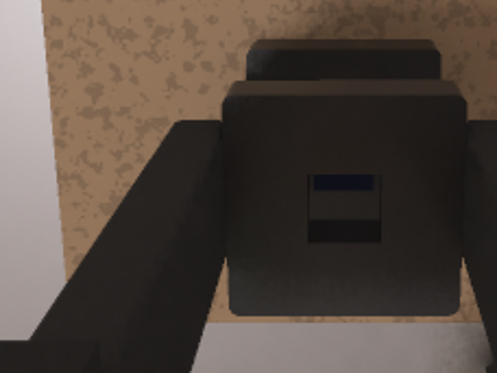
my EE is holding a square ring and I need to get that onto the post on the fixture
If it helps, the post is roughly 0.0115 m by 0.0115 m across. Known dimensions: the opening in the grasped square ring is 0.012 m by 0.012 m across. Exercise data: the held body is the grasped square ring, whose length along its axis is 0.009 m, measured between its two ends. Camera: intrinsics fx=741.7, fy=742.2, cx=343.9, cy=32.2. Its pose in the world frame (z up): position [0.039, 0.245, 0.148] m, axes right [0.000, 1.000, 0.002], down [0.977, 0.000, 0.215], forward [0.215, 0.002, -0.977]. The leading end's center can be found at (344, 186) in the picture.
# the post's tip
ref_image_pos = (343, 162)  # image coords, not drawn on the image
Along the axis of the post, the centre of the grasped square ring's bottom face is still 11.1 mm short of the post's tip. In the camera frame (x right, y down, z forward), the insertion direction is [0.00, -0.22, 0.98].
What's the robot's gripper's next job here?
It's lined up and straight, so push it straight on.
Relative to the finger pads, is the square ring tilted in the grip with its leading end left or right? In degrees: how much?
0 degrees
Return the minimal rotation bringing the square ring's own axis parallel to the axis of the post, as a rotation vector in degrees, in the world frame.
[0, 0, 0]
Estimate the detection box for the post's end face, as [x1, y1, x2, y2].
[312, 133, 374, 191]
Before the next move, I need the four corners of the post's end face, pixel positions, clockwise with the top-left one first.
(312, 133), (374, 133), (374, 191), (313, 191)
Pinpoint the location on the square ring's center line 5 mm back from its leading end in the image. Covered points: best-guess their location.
(344, 199)
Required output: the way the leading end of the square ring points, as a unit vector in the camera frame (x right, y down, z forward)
[0.00, -0.22, 0.98]
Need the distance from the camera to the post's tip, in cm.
14.1 cm
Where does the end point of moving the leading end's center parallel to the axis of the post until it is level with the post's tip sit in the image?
(344, 162)
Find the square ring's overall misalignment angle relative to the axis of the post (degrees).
0 degrees
